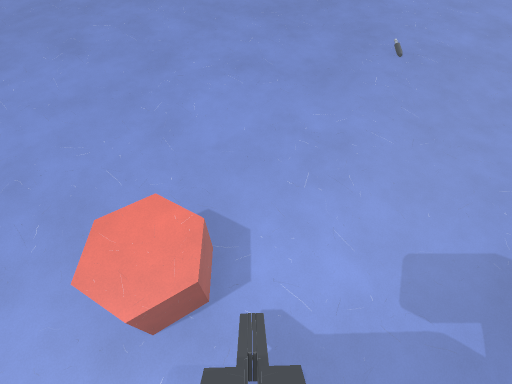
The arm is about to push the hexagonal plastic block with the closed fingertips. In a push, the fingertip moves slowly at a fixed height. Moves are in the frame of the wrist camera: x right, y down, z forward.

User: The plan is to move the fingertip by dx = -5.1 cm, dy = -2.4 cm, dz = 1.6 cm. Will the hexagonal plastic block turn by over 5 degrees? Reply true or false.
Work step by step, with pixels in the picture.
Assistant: The push goes from (251, 324) to (169, 272).
In the picture, it goes mostly left.
The center of mass is at (154, 262). Projected to the push's height, it's at (157, 266).
The push's line passes through the center of mass.
Pushing left, through the center of mass, slides it with almost no turn.
Answer: false

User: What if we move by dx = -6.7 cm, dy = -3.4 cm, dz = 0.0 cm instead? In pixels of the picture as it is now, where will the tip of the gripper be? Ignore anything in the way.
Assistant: (131, 262)
